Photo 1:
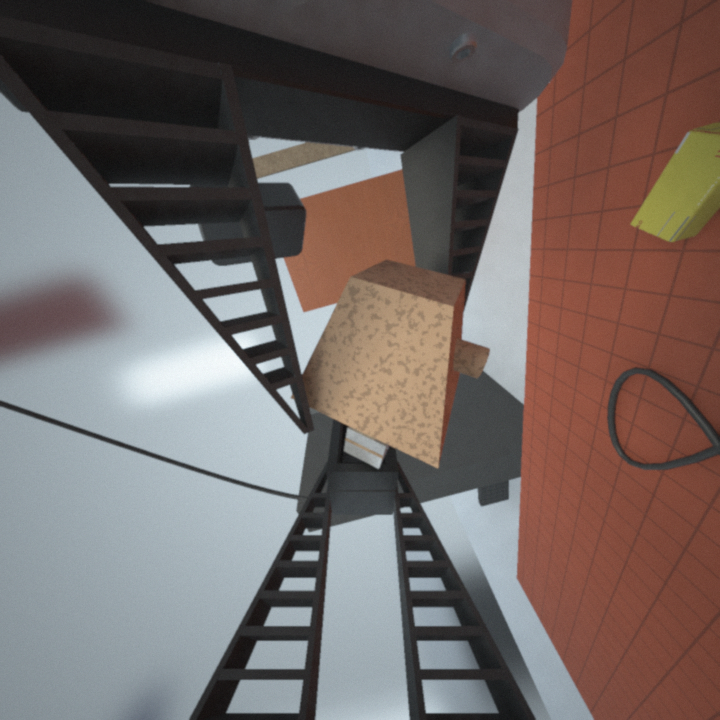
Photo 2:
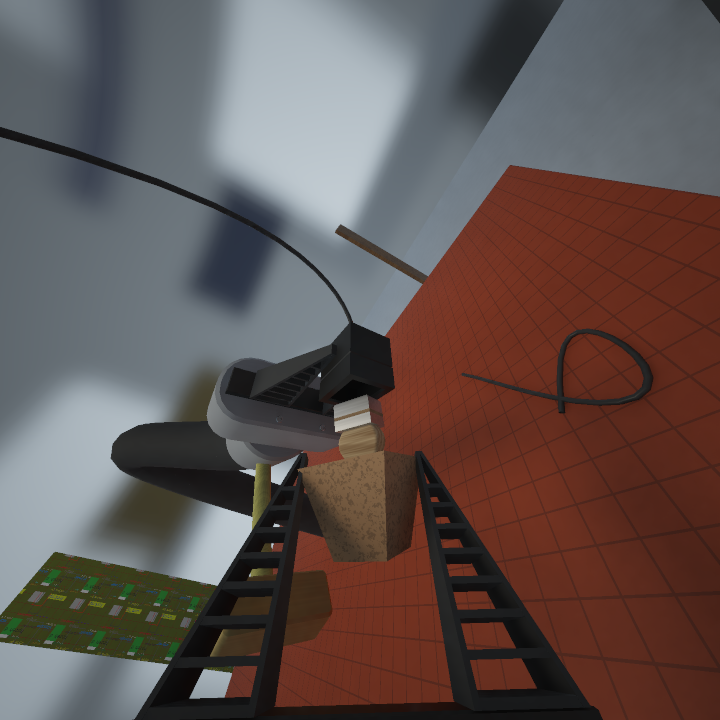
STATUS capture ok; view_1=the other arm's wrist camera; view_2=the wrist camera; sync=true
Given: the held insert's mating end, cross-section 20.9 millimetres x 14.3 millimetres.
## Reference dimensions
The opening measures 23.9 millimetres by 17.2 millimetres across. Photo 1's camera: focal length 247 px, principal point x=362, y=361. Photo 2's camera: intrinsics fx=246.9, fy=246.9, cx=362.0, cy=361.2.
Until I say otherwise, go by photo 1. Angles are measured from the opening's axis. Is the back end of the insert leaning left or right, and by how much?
Right, 8°
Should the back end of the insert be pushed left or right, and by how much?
Left, 8°
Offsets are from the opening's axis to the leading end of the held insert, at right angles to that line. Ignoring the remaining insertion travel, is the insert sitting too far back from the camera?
No.
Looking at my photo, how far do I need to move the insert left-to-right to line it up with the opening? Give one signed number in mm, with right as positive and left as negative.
-3.9 mm
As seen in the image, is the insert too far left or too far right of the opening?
Too far right
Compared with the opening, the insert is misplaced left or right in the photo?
Right
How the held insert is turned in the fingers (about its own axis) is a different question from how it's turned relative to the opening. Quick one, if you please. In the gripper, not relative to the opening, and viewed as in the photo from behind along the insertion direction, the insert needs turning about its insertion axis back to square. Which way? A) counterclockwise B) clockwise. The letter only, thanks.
B
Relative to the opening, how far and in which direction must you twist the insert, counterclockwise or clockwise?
Twist it 25° counterclockwise.
